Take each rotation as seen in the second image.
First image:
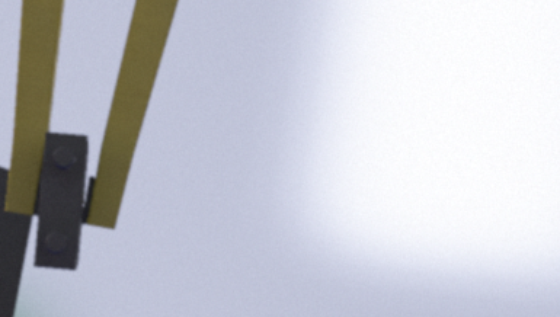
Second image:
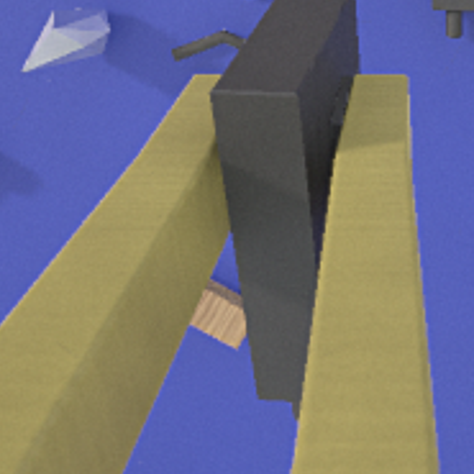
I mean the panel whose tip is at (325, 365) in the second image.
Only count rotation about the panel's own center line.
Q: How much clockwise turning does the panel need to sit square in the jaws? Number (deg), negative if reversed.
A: -4.9
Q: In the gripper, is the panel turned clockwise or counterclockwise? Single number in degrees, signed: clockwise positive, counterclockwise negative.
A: 4.9
